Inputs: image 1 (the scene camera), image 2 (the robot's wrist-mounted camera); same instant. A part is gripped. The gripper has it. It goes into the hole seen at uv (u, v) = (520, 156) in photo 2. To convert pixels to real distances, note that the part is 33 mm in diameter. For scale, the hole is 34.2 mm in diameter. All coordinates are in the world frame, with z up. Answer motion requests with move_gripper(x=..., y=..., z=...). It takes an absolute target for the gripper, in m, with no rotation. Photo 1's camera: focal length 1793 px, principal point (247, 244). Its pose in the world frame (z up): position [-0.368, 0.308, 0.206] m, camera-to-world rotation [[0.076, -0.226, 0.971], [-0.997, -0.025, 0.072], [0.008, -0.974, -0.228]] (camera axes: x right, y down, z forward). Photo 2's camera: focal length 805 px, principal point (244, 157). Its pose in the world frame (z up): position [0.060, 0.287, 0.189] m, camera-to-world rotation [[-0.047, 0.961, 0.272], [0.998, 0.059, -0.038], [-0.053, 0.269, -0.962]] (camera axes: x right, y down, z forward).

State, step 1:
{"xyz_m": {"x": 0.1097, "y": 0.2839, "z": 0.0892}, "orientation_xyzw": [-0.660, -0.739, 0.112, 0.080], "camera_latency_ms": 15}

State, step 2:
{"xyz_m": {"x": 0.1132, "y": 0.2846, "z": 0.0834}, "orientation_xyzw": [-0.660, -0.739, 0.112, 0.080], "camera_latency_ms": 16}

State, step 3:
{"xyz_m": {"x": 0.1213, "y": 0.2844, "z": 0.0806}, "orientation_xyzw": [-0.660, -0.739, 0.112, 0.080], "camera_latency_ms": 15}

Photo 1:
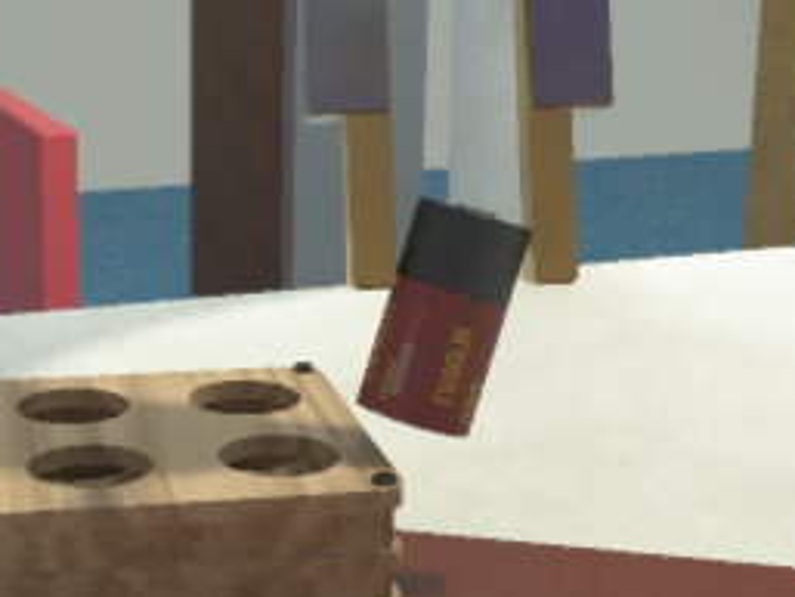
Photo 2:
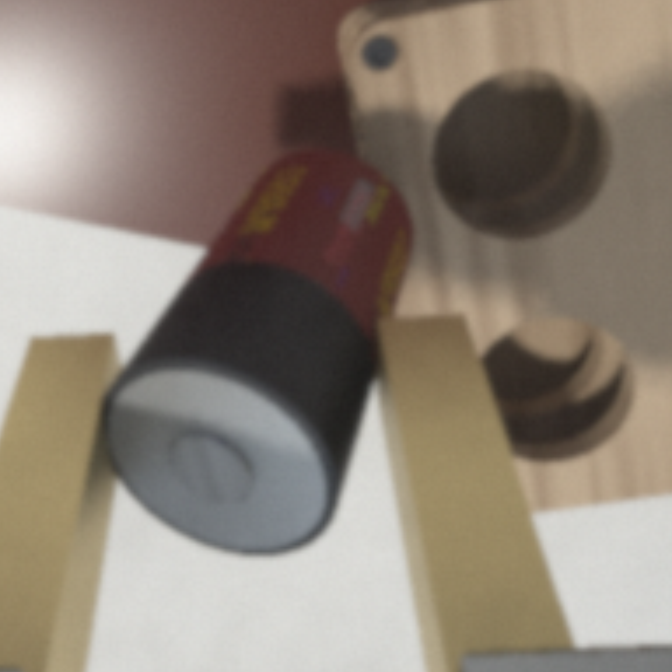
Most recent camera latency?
15 ms

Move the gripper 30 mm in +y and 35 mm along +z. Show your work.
Now at {"x": 0.1213, "y": 0.2844, "z": 0.0806}
Move by {"x": 0.0000, "y": 0.0300, "z": 0.0350}
x: 0.1213 + 0.0000 = 0.1213
y: 0.2844 + 0.0300 = 0.3144
z: 0.0806 + 0.0350 = 0.1156
So: move_gripper(x=0.1213, y=0.3144, z=0.1156)
